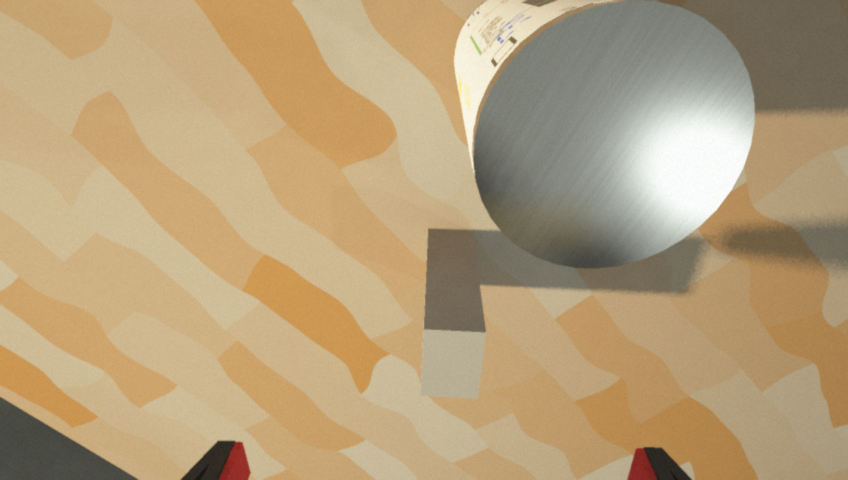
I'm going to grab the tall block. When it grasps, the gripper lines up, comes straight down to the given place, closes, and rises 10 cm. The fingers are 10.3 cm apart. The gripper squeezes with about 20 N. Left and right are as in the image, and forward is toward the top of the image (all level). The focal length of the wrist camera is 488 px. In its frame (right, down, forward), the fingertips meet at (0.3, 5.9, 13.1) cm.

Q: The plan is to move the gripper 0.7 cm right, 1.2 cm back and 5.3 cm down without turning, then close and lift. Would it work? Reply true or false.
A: false

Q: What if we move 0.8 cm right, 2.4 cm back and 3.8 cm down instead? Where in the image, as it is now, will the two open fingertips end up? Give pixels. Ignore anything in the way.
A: (317, 411) and (604, 415)

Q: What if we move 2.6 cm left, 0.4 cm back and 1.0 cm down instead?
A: (174, 434) and (524, 439)
